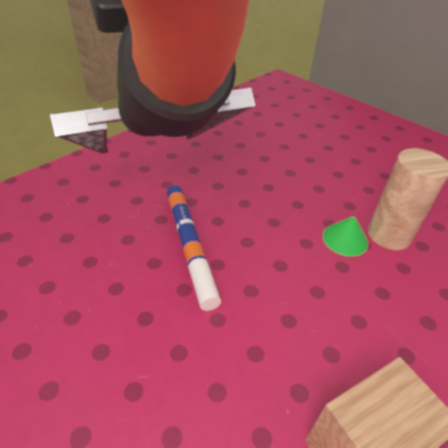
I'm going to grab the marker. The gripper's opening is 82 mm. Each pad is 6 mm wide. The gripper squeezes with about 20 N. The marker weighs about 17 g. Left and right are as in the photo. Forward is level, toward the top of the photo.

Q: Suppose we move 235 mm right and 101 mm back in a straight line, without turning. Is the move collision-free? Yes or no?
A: No
